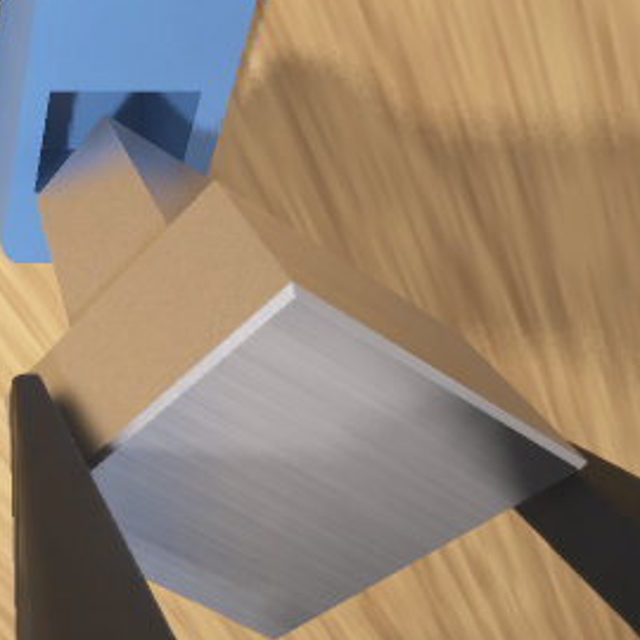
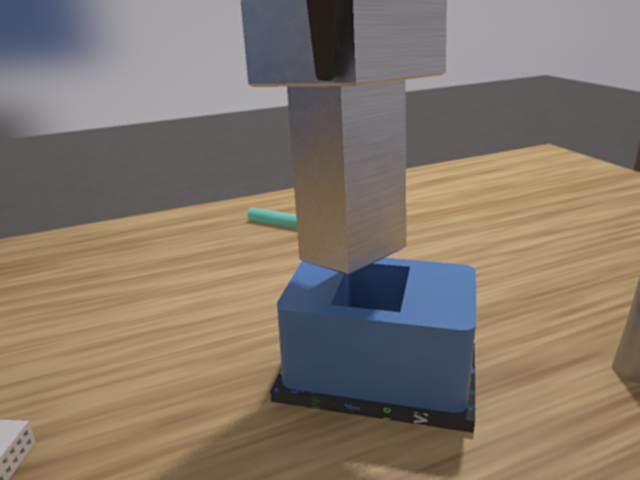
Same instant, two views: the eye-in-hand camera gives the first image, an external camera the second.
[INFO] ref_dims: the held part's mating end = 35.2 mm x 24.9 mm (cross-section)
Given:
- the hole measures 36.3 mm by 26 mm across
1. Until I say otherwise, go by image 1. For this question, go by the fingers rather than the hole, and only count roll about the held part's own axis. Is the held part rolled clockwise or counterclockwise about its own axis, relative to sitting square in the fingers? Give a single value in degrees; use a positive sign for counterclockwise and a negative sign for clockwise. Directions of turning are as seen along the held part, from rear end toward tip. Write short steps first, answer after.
Across its tip, its midline runs from (95, 227) to (161, 154)
Square in the fingers, that would run from (116, 233) to (138, 147)
So it's rolled about 29° clockwise
Answer: -29
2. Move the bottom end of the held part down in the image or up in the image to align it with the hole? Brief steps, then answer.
Tip at (127, 192), hole at (114, 144)
Gap along the axis ≈ 12.4 mm
Pushed straight in, it lands at (110, 173)
Its miss has a component of 29.3 px down in the image
Scale that way ≈ 3.89 px/mm
Offset = 29.3 / 3.89 = 7.5 mm
Answer: Up
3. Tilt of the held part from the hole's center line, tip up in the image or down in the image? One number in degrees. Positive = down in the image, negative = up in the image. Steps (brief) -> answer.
Tip at (127, 192)
50 mm back along its center line: (187, 310)
If it were straight, that would be at (221, 299)
The difference has a component of 13.0 px down in the image
At about 4.88 px/mm, that's 13.0 / 4.88 = 2.7 mm
Its rear end leans asin(2.7 / 50) = 3° that way, so its tip points up in the image
Answer: -3
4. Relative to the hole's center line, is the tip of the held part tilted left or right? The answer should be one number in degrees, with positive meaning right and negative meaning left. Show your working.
Tip at (127, 192)
50 mm back along its center line: (187, 310)
If it were straight, that would be at (221, 299)
The difference has a component of 29.3 px left
At about 5.46 px/mm, that's 29.3 / 5.46 = 5.4 mm
Its rear end leans asin(5.4 / 50) = 6° that way, so its tip points right
Answer: 6
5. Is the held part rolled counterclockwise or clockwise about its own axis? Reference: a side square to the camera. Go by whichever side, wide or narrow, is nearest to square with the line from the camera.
Counterclockwise
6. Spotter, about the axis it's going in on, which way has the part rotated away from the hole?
Clockwise
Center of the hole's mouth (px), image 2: (372, 284)
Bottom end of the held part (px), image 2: (353, 255)
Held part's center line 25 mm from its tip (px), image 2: (351, 193)
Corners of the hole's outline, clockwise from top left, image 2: (349, 261), (410, 266), (400, 312), (330, 305)
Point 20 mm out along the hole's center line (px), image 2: (373, 238)
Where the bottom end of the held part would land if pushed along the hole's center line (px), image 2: (353, 283)
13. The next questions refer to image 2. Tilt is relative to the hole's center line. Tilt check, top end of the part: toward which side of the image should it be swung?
Right
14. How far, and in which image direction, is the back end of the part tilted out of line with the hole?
2° to the left
